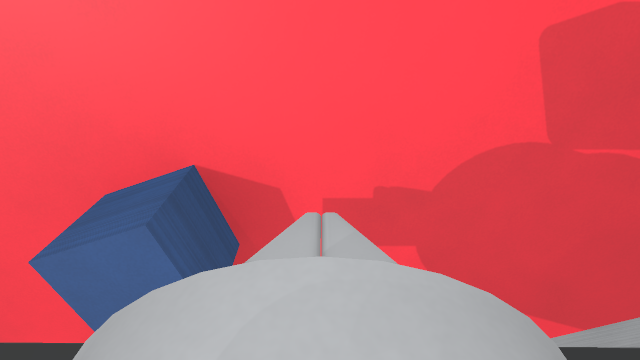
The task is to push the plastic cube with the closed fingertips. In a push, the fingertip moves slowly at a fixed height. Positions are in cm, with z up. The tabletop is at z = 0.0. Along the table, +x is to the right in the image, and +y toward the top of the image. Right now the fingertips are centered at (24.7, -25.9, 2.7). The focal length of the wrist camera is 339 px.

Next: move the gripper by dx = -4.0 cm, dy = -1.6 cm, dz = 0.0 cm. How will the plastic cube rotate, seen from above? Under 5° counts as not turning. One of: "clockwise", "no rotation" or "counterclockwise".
no rotation
